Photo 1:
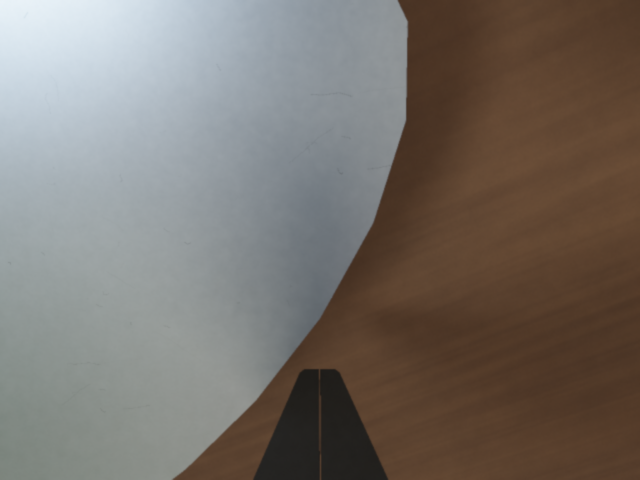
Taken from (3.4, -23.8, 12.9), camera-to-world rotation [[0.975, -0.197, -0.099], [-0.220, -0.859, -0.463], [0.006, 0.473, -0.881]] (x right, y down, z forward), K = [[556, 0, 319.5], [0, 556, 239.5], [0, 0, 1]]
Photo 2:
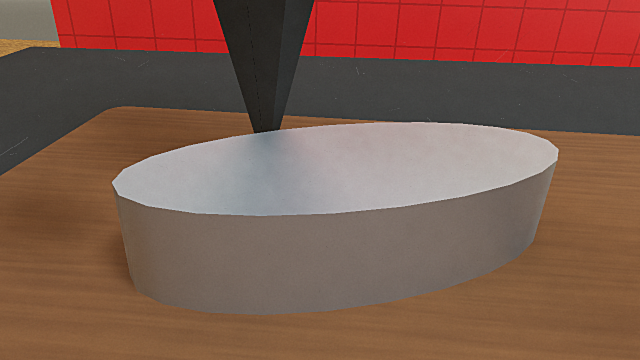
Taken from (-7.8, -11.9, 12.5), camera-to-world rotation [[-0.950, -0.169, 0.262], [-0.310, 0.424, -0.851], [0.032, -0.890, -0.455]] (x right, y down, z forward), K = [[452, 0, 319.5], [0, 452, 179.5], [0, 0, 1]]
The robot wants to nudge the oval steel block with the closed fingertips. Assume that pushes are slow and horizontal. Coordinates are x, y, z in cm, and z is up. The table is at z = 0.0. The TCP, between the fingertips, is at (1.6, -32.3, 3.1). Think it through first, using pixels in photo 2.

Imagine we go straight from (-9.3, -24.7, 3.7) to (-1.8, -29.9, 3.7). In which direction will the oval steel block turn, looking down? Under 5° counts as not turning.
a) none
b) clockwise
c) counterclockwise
Center of mass: (356, 202)
Path: (481, 266) to (311, 163)
Looking along the push, its line passes 1.1 cm left of the center of mass.
Pushing on the left turns it clockwise.
Answer: b
